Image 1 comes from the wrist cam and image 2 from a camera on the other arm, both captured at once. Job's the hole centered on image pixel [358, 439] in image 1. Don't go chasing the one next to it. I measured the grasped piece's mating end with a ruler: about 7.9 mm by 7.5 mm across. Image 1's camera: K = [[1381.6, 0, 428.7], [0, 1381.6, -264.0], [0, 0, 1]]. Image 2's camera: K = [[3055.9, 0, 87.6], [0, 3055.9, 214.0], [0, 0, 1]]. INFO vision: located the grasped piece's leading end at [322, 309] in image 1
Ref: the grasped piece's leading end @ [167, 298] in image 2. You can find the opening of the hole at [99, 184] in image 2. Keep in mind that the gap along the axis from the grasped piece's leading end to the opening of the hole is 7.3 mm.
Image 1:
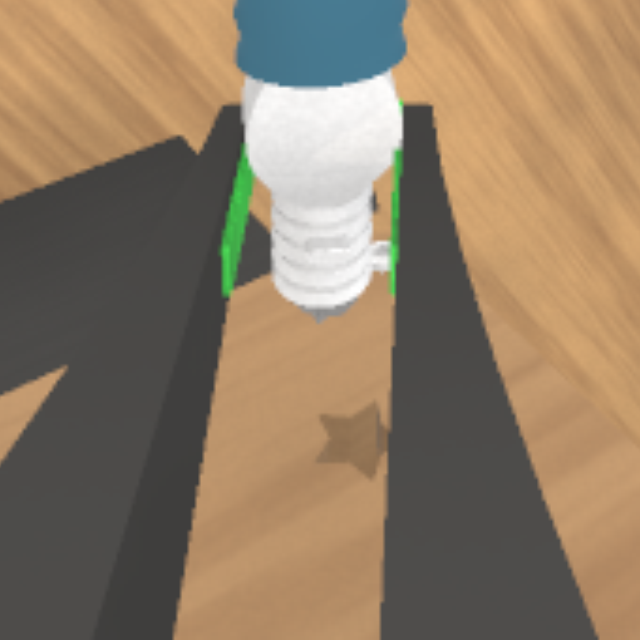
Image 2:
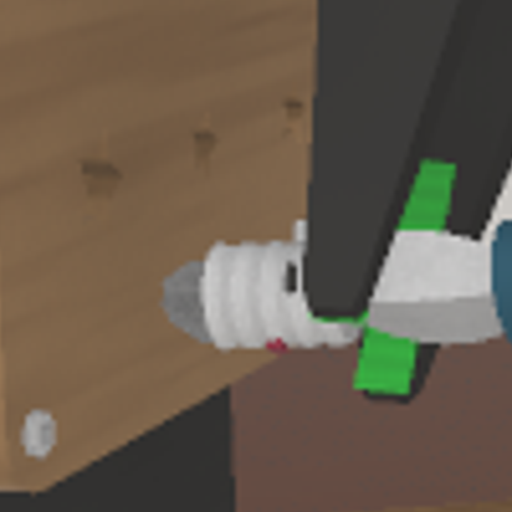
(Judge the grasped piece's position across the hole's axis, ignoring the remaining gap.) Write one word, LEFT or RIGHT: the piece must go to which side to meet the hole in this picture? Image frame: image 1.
RIGHT
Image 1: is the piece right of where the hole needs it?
no
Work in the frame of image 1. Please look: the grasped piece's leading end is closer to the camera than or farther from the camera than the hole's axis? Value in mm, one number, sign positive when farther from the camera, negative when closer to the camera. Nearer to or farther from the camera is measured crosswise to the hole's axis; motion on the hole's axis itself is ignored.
+9.6
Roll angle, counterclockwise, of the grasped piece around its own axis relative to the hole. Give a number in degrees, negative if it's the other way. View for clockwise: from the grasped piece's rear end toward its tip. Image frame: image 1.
-26
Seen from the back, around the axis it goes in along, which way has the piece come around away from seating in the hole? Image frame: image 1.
Clockwise
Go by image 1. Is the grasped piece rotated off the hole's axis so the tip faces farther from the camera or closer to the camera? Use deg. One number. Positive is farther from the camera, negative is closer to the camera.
+4
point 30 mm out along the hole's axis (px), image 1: [361, 184]
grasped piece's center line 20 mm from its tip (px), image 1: [321, 155]
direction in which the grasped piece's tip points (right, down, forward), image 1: [-0.03, 0.92, 0.40]
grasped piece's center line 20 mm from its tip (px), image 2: [378, 290]
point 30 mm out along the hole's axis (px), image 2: [409, 190]
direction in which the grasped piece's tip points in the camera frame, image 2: [-0.92, 0.05, 0.38]
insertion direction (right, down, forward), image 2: [-0.91, -0.02, 0.41]
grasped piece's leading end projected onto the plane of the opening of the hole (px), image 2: [94, 296]
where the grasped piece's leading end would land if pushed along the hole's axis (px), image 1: [322, 365]
